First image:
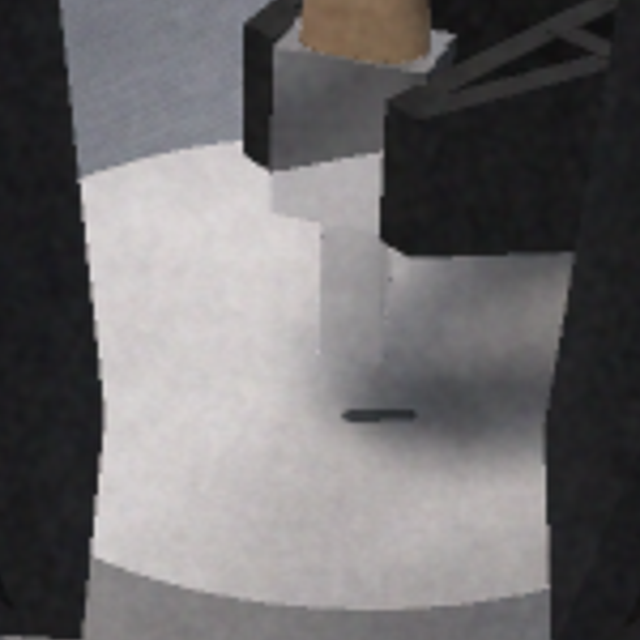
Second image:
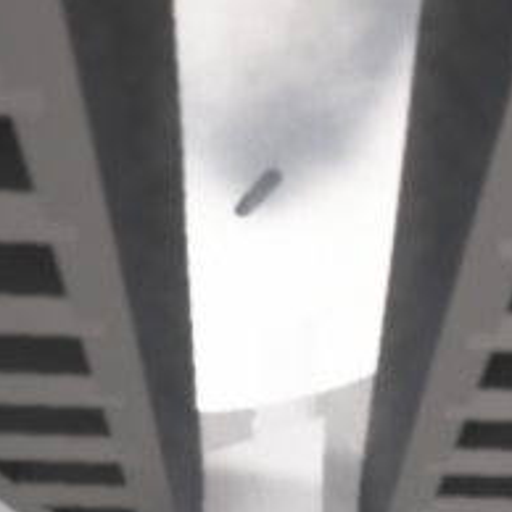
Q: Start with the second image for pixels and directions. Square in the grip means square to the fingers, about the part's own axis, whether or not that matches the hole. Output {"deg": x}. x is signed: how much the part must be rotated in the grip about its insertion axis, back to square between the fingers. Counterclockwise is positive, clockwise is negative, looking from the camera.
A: {"deg": -32}
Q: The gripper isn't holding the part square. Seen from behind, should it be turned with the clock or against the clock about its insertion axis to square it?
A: It should be turned with the clock.
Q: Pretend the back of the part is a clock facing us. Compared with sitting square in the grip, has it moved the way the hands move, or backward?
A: It has moved backward, 32°.
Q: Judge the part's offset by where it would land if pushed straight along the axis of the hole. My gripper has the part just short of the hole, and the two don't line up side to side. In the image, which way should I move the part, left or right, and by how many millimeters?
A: Left, 4.2 mm
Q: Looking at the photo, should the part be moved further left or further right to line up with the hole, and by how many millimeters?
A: Further left, 4.2 mm
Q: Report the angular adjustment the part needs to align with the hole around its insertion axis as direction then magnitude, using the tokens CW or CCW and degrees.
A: CCW 24
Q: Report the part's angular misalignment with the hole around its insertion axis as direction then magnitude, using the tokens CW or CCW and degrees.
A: CW 24
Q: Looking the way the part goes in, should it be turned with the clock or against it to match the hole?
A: Against it
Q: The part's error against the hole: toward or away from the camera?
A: Away
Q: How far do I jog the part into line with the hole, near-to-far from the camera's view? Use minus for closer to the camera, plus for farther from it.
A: -8.1 mm
